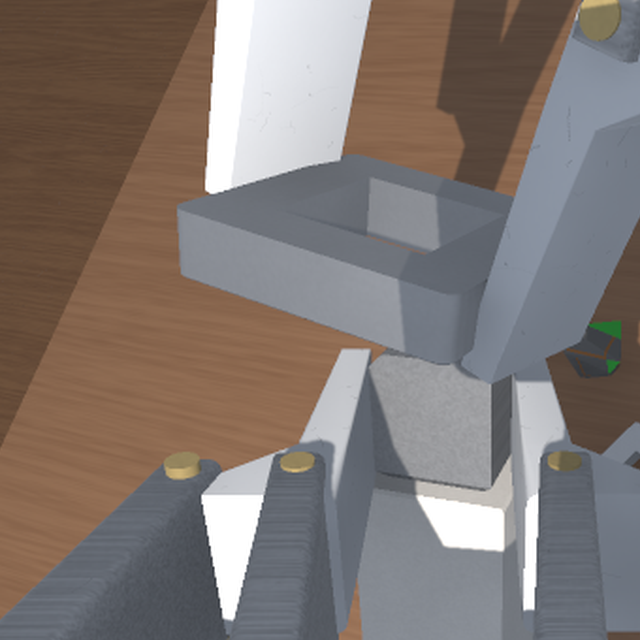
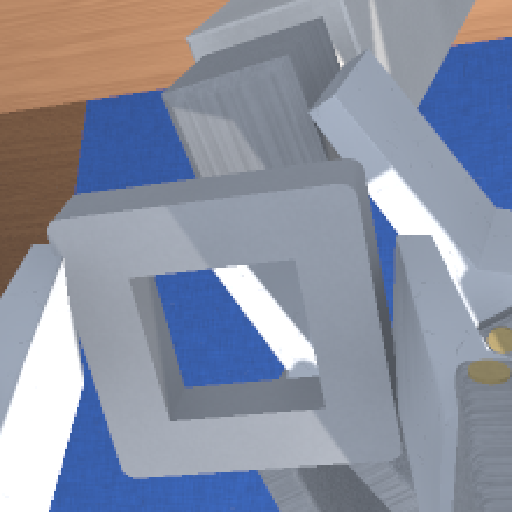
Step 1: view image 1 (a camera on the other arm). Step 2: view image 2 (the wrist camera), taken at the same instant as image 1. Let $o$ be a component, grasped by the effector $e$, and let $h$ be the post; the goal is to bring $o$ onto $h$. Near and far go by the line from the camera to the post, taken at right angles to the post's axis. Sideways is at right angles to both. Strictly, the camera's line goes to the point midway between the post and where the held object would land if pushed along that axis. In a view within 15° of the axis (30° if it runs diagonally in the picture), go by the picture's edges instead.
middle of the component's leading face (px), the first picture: (390, 274)
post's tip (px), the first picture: (449, 341)
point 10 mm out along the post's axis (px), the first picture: (448, 286)
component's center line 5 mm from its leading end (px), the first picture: (392, 242)
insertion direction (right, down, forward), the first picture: [-0.01, 0.87, 0.50]
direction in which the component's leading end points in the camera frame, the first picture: [-0.13, 0.83, 0.54]
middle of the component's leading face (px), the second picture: (241, 312)
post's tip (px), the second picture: (245, 146)
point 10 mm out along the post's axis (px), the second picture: (224, 171)
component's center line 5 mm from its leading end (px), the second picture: (235, 329)
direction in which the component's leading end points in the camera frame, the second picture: [0.16, -0.50, 0.85]
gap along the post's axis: 17.7 mm
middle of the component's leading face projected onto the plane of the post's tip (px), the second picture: (275, 259)
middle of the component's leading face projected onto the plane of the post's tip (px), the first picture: (395, 382)

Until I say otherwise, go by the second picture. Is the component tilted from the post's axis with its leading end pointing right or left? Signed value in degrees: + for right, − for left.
-5

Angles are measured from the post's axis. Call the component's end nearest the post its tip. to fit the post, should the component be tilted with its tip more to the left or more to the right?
right

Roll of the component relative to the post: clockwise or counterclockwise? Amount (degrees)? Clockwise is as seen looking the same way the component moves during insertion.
clockwise, 10°

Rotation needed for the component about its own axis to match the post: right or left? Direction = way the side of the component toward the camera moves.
left

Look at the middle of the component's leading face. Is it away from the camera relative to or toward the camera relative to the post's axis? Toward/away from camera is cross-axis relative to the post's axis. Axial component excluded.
away

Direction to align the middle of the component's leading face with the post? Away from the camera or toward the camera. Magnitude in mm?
toward, 13.2 mm

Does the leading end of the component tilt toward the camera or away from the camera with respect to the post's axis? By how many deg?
away, 6°

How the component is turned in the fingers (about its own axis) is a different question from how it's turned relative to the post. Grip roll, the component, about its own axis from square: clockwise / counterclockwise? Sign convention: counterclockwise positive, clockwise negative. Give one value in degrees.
10
